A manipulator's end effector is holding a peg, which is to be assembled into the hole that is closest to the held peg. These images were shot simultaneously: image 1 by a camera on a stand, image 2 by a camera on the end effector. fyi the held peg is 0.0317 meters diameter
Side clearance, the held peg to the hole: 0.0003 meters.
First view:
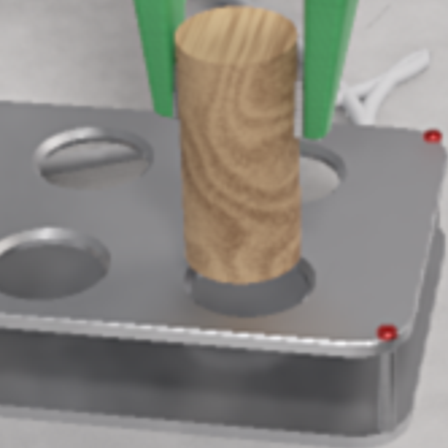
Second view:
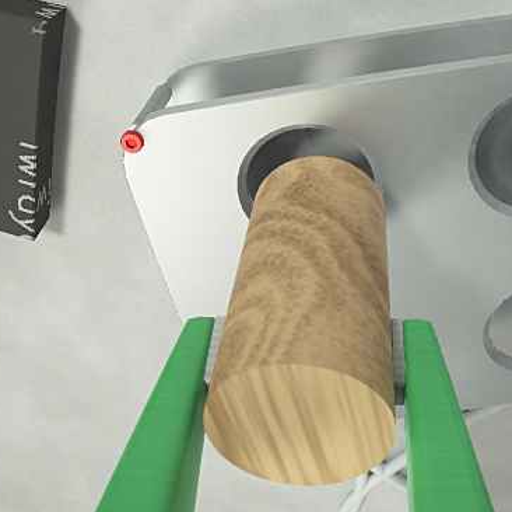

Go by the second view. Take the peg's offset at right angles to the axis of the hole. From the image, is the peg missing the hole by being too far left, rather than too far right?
No

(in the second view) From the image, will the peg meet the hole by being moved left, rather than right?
Yes

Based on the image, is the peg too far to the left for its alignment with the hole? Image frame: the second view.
No

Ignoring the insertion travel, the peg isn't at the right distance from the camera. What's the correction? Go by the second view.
Bring it closer to the camera.
